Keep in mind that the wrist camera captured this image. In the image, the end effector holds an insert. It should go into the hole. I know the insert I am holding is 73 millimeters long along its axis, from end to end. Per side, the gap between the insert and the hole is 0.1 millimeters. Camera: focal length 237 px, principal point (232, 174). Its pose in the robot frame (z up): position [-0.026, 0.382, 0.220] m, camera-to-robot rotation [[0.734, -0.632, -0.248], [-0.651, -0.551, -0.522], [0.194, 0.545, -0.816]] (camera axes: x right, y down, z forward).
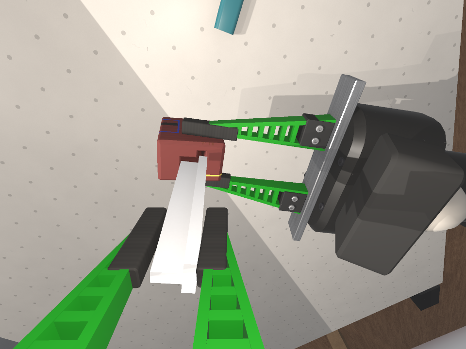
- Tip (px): (193, 166)
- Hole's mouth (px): (192, 161)
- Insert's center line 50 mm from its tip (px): (182, 227)
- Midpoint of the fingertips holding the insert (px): (187, 214)
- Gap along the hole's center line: 0.9 cm
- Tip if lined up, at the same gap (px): (193, 169)
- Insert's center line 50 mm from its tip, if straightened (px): (197, 229)
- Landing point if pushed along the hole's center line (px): (193, 158)
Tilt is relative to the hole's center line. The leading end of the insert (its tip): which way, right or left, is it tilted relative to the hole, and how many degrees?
Right, 7°
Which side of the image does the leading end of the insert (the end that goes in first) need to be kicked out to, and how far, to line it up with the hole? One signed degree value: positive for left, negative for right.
7°
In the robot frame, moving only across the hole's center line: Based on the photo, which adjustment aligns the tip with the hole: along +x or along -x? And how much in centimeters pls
-x, 0.2 cm
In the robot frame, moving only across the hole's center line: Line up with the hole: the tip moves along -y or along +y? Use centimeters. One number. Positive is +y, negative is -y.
-0.1
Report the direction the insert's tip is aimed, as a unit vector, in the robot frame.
[0.07, -0.13, -0.99]
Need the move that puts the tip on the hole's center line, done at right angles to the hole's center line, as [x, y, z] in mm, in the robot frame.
[-1.5, -1.3, 0.0]
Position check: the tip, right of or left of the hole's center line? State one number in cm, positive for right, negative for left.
0.0
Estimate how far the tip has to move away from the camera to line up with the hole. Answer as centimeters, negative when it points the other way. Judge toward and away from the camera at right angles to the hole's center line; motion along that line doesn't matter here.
0.2
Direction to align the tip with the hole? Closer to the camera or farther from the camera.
Farther
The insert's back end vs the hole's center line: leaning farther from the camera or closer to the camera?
Closer
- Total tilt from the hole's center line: 7 degrees
